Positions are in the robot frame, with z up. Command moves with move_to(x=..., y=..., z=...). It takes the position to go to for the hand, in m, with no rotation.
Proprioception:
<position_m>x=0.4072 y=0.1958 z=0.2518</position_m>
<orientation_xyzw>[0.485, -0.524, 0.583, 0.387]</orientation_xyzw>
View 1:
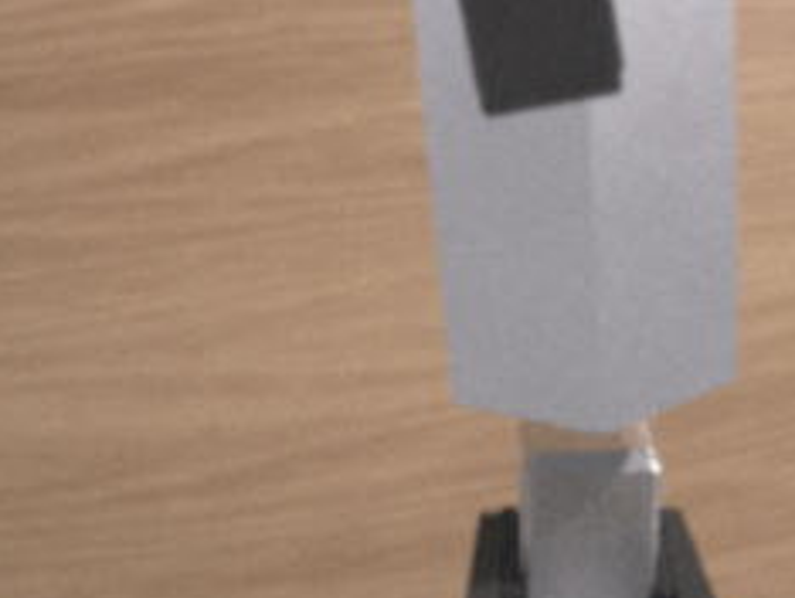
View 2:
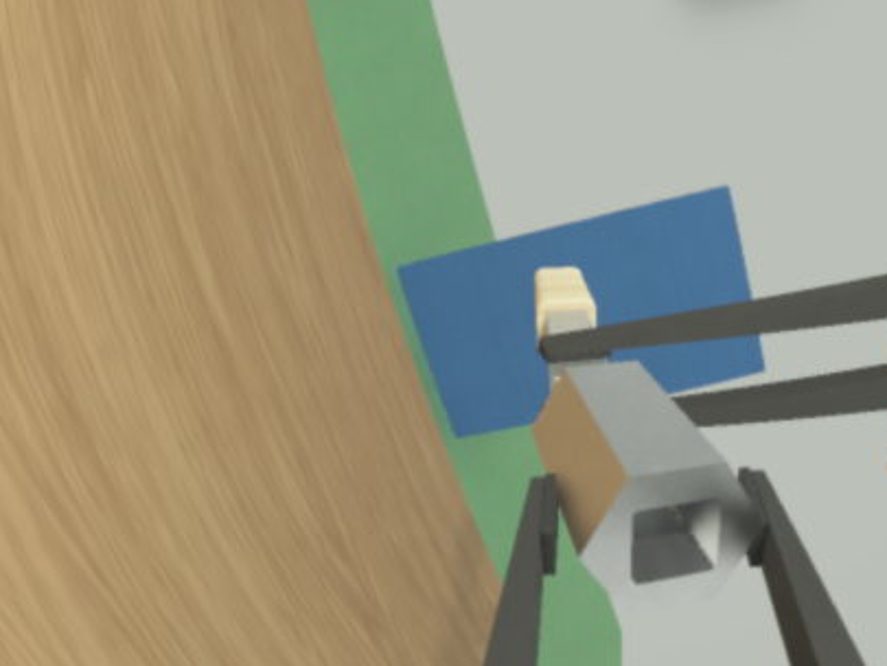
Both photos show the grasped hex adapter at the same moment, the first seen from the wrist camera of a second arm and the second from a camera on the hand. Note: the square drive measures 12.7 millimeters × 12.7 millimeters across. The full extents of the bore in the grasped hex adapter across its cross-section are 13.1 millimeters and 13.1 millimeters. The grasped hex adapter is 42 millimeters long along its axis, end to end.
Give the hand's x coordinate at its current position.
0.4072 m
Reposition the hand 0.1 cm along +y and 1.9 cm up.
move_to(x=0.4072, y=0.1968, z=0.2708)
